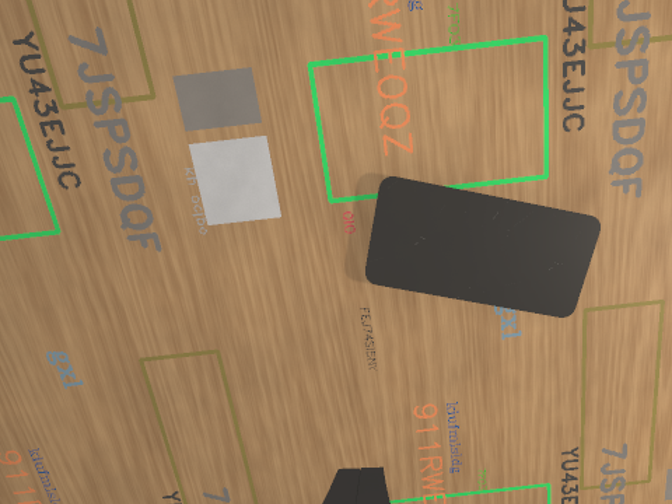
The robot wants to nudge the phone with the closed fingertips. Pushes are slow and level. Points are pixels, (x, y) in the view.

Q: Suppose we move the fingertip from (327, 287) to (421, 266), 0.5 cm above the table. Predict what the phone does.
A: It slides along with almost no turn.
